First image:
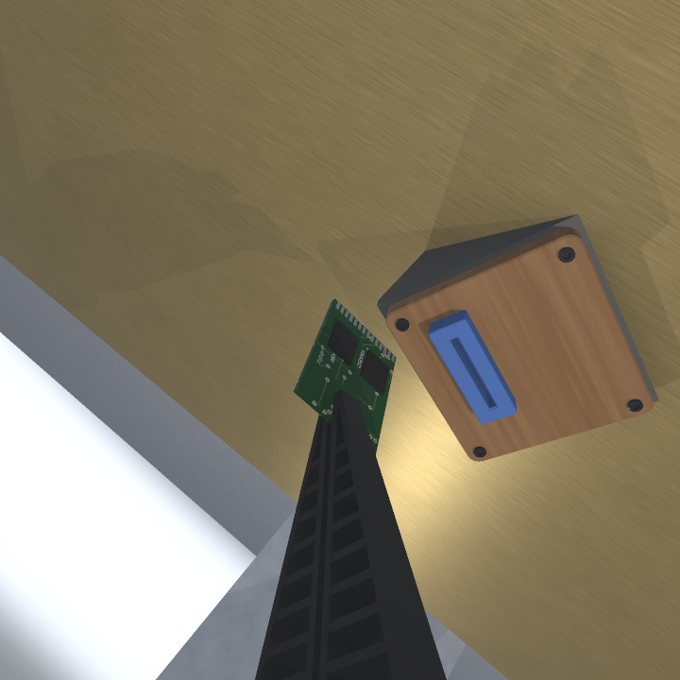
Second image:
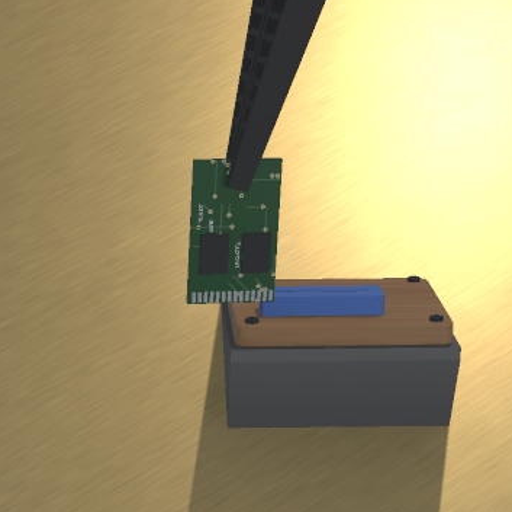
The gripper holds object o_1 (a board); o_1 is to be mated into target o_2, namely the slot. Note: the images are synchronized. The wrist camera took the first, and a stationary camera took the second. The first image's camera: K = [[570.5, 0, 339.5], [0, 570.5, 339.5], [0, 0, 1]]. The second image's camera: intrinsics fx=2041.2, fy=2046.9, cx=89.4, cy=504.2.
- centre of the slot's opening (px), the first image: (473, 375)
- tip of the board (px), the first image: (364, 329)
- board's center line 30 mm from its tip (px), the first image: (347, 385)
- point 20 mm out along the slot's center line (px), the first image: (473, 411)
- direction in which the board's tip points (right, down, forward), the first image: [0.20, -0.56, 0.81]
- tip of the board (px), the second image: (230, 302)
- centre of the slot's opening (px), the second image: (321, 290)
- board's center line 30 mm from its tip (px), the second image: (235, 211)
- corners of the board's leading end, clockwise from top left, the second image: (186, 303), (272, 300), (273, 301), (187, 304)
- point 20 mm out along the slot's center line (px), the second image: (323, 231)
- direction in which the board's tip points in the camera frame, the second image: [-0.03, 0.93, 0.36]
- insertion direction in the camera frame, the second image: [0.02, 0.94, 0.33]
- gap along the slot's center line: 2 mm
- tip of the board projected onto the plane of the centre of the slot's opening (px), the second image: (230, 308)
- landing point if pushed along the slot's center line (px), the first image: (365, 326)
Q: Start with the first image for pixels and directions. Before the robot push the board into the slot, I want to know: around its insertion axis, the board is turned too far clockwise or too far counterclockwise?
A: Too far counterclockwise
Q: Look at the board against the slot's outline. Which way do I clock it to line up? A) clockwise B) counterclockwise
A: A
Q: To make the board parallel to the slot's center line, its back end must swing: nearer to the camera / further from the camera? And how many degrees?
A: nearer, 3°
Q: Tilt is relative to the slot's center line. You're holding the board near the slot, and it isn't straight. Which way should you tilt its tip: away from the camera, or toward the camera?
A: away
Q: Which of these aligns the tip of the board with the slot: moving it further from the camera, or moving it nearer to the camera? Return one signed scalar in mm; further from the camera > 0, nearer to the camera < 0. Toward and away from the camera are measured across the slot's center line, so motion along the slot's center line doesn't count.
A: 12
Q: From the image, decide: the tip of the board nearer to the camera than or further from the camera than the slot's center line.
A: nearer
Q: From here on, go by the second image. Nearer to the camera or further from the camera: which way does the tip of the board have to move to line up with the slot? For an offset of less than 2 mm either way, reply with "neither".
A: further
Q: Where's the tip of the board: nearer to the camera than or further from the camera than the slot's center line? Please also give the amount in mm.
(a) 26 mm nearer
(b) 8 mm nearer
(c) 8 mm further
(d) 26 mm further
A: a
